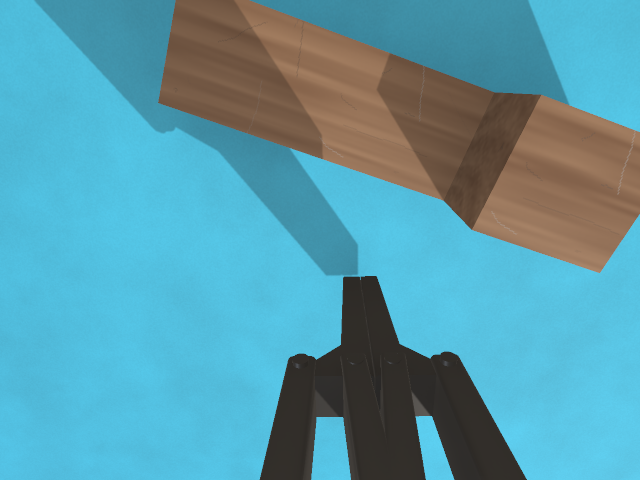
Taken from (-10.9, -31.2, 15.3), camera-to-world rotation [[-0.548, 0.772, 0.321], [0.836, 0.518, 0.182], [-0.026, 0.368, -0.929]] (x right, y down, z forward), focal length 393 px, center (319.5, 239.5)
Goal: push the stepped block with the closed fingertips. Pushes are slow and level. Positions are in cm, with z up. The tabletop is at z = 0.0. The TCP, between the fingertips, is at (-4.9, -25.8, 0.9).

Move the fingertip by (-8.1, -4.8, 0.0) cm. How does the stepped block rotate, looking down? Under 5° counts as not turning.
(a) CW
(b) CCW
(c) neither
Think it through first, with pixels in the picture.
The push goes from (360, 291) to (384, 38).
In the picture, it goes mostly up.
The center of mass is at (433, 137). Projected to the push's height, it's at (428, 134).
The push's line passes left of the center of mass.
Pushing up, left of the center of mass, turns it clockwise.
Answer: a
